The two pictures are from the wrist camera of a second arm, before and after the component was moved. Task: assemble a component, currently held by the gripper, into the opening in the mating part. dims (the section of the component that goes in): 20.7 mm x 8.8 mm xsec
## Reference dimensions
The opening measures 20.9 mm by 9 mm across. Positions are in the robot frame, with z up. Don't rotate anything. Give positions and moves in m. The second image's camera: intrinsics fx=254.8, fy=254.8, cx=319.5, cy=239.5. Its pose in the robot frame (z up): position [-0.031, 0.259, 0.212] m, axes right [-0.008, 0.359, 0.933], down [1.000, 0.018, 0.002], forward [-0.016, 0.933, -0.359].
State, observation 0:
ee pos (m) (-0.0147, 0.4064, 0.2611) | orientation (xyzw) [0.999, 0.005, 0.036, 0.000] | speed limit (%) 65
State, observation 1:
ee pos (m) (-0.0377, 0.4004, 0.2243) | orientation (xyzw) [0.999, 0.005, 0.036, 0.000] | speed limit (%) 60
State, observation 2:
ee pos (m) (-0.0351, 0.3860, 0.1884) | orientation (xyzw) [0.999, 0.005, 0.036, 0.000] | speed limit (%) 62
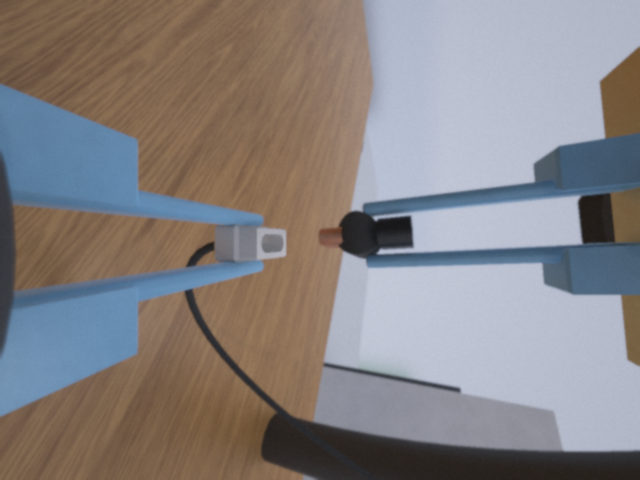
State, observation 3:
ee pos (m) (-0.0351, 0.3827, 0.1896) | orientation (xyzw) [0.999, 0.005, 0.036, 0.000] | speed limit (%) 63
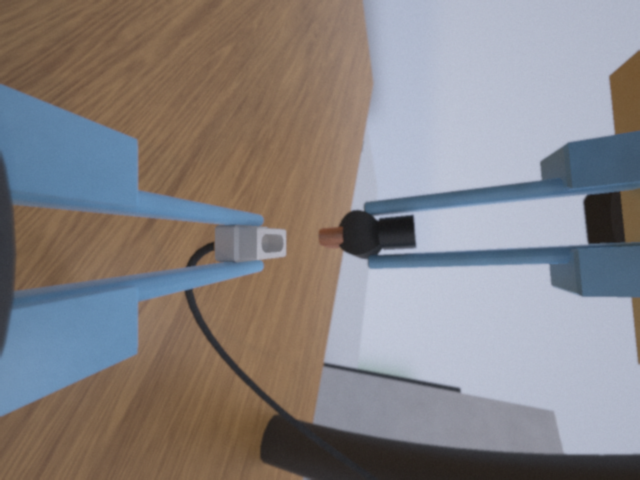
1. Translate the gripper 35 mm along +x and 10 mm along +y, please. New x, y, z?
(-0.0001, 0.3927, 0.1896)

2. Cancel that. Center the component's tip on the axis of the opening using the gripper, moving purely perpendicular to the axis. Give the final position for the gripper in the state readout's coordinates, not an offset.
(-0.0327, 0.3662, 0.1897)

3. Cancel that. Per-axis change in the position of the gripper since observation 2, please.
(0.0000, -0.0033, 0.0012)
